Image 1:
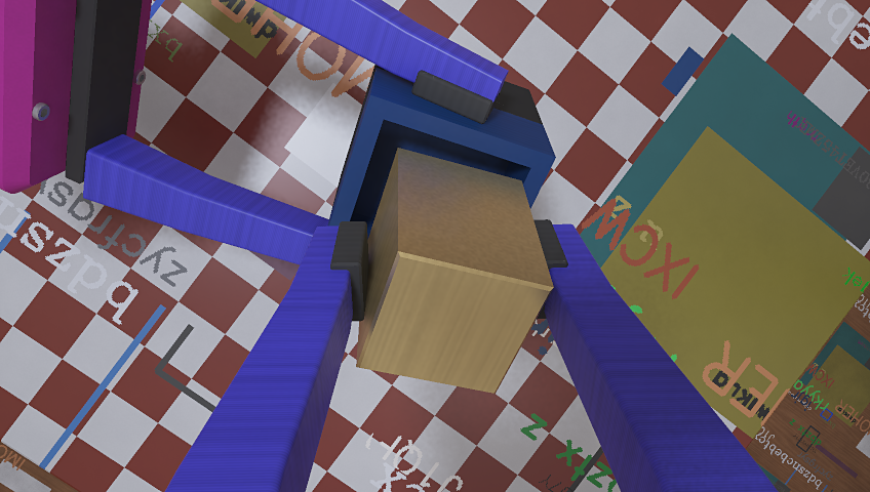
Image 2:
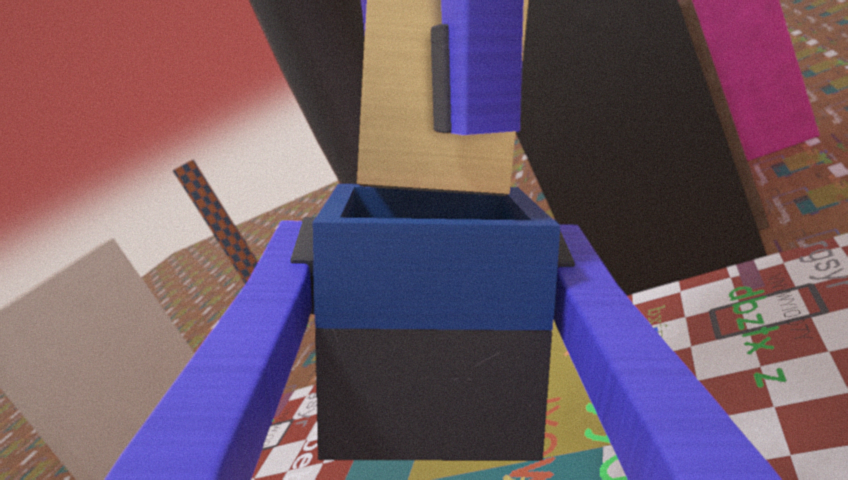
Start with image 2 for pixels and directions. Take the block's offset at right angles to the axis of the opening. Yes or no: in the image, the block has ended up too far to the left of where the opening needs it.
Yes
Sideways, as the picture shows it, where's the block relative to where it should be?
Too far left
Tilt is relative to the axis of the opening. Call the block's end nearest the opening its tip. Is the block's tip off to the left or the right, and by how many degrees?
The left, 3°
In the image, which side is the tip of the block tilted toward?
Left
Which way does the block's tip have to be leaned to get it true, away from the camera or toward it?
Away
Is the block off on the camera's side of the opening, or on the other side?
the other side
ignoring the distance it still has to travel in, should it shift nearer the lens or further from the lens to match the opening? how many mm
nearer the lens, 2 mm
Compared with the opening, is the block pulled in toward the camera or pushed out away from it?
Pushed out
